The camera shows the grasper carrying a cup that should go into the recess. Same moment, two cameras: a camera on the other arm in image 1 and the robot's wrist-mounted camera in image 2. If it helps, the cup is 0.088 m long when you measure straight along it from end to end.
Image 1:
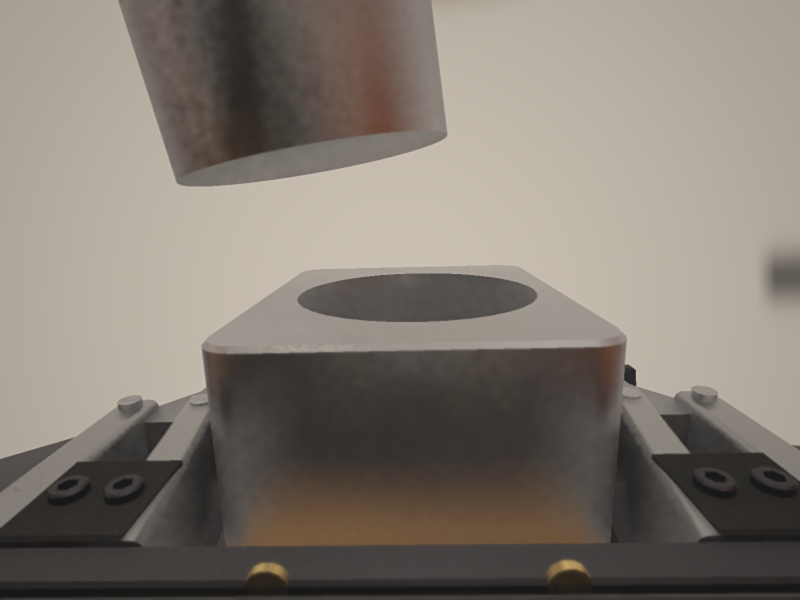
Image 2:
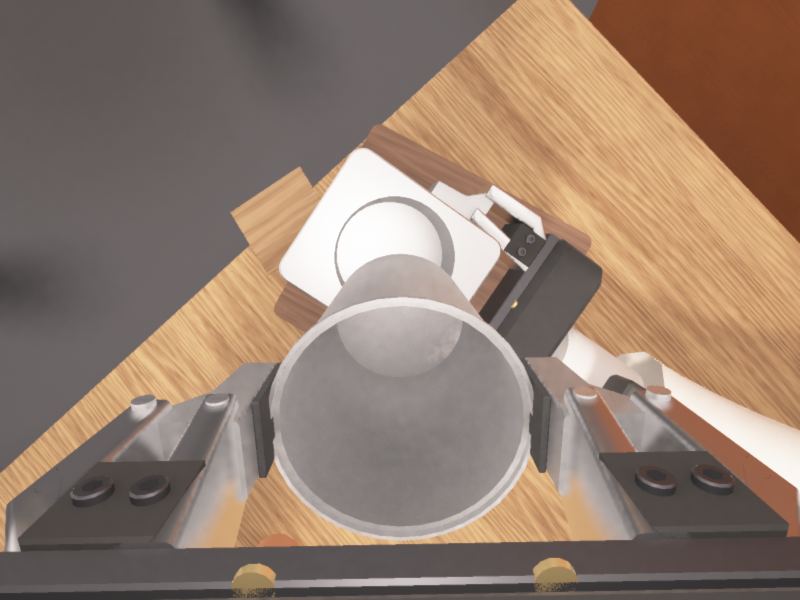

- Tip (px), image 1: x=317, y=161
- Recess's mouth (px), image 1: x=416, y=291
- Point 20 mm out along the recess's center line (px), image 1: x=414, y=210
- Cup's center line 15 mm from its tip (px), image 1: x=300, y=85
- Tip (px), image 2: x=399, y=318
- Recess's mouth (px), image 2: x=395, y=257
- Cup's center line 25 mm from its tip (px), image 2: x=400, y=338
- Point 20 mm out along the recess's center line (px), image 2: x=398, y=259
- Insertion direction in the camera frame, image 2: [-0.09, -0.12, 0.99]
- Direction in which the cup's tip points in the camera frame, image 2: [-0.01, -0.26, 0.97]
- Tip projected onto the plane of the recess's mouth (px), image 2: x=394, y=307
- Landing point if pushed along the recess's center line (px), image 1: x=326, y=305
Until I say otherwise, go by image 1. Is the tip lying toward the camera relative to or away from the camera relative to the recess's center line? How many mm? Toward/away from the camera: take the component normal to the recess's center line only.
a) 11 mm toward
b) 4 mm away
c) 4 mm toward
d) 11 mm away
a
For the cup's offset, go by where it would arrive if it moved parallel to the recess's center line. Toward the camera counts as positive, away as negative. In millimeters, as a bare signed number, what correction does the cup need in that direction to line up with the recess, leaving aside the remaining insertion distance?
-11
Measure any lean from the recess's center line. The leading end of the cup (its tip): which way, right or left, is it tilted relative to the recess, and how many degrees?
Right, 9°
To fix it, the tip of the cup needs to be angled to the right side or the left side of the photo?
It needs to be angled to the left side.
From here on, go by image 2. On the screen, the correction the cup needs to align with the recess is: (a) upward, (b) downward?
(a) upward
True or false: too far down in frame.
True
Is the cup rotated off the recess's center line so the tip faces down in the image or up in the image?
Up
